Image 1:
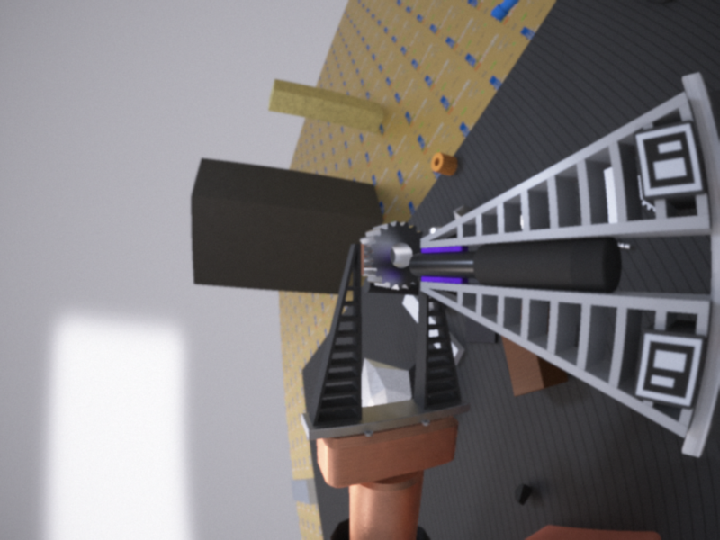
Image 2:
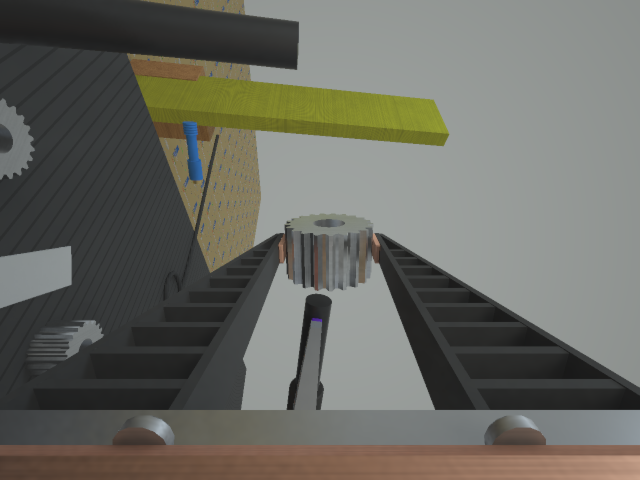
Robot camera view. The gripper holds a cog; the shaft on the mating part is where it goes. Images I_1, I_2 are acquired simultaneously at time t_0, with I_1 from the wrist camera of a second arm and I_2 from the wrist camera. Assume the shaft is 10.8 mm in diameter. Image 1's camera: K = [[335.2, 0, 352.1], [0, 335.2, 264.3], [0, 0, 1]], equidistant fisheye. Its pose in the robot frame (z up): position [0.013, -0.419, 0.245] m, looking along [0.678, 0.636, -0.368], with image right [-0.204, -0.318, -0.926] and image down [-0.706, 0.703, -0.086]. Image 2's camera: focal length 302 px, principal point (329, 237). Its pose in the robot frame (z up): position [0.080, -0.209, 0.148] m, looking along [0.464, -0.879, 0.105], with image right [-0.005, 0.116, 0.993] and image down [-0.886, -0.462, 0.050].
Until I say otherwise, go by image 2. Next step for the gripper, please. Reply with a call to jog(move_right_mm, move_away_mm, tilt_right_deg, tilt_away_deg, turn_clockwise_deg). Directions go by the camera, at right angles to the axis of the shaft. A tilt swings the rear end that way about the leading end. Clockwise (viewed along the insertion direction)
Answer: jog(-2.4, -4.9, 8, 0, 0)
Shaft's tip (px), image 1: (418, 264)
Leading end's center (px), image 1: (401, 255)
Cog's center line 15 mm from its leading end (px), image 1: (389, 255)
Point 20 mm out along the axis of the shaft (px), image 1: (396, 264)
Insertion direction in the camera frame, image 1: [0.42, 0.00, -0.91]
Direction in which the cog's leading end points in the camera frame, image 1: [0.30, 0.00, -0.96]
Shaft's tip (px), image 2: (318, 300)
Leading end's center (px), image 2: (329, 271)
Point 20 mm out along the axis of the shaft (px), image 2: (325, 254)
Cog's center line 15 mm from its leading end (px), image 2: (329, 236)
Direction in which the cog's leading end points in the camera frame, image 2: [0.00, 0.96, 0.30]
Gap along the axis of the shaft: 10.8 mm
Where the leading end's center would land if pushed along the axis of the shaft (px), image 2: (325, 295)
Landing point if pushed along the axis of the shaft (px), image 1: (413, 254)
